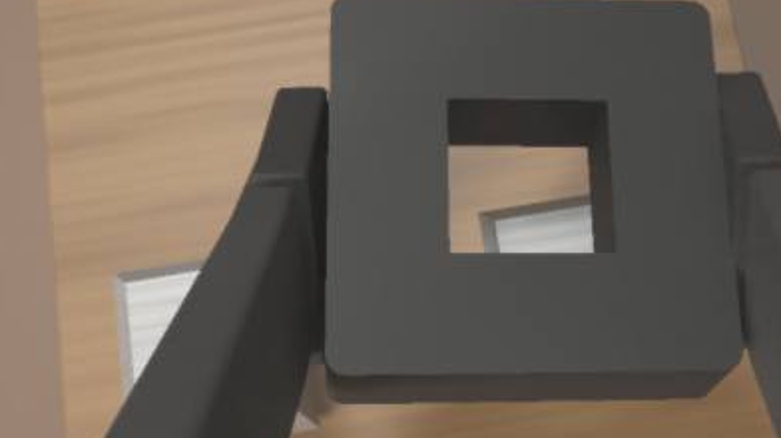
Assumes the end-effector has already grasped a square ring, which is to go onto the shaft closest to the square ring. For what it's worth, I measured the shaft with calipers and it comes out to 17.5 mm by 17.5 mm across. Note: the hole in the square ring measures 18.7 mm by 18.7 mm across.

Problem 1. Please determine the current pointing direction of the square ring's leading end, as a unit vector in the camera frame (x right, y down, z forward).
[-0.13, 0.40, 0.91]
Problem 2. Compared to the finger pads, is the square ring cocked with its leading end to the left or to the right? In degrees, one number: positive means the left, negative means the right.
7
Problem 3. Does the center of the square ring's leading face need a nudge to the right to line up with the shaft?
Yes
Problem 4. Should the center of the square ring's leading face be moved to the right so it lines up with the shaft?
Yes
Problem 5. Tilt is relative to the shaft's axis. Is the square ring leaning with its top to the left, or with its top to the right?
Top to the right
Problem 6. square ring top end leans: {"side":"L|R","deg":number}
{"side":"R","deg":7}
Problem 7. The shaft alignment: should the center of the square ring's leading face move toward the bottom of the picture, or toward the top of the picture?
Down
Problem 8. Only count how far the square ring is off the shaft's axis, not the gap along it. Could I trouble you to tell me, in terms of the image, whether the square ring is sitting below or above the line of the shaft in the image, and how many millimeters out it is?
Above, 3 mm
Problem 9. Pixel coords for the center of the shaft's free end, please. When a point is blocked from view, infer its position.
(554, 262)
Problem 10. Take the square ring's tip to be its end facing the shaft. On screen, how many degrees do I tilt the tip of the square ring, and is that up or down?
5°, up
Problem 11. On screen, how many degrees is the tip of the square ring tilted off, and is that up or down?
5°, down
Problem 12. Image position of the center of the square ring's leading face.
(516, 217)
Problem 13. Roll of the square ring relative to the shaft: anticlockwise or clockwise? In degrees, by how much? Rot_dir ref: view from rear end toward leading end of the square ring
8° clockwise
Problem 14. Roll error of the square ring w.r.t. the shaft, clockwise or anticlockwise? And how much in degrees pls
8° clockwise
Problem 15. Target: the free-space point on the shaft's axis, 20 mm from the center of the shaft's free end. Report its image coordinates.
(556, 225)
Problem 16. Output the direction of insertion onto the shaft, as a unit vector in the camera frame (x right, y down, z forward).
[-0.01, 0.31, 0.95]
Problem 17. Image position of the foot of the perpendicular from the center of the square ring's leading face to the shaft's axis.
(555, 243)
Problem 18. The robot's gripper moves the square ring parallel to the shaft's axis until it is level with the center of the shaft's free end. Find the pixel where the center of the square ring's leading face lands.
(517, 237)
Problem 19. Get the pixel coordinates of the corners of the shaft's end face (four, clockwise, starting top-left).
(494, 220), (596, 203), (615, 304), (511, 322)
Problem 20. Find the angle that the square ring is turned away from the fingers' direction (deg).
51
